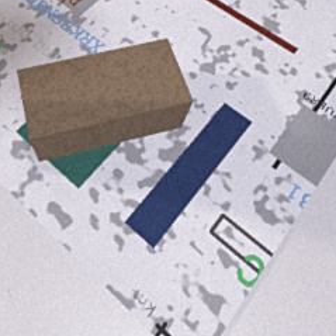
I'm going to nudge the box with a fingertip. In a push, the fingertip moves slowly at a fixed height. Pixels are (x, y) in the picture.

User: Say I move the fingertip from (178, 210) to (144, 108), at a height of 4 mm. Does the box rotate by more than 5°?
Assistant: Yes
